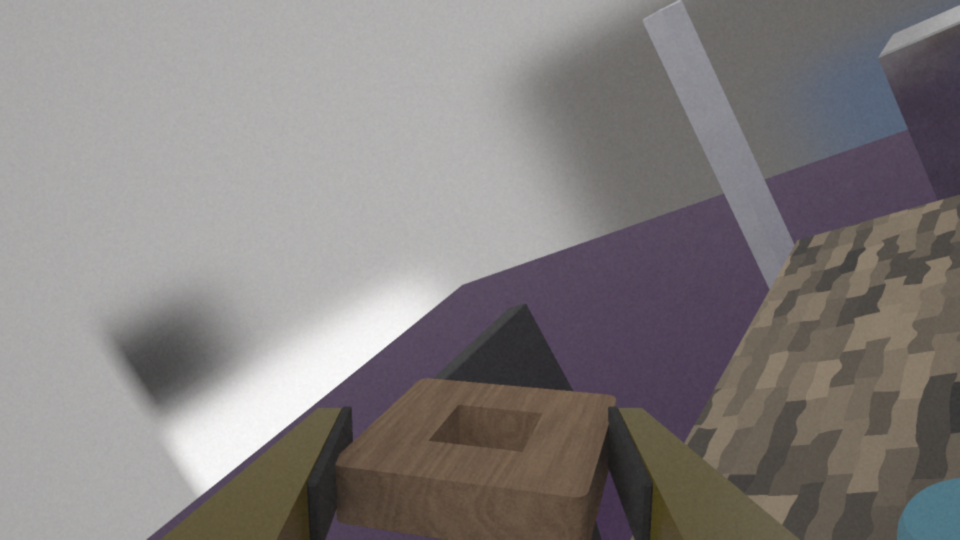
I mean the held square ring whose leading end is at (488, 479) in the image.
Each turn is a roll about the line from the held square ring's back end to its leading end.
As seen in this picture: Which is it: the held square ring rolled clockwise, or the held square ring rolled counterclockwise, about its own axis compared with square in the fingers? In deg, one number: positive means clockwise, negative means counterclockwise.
17

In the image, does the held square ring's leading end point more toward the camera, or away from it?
Away
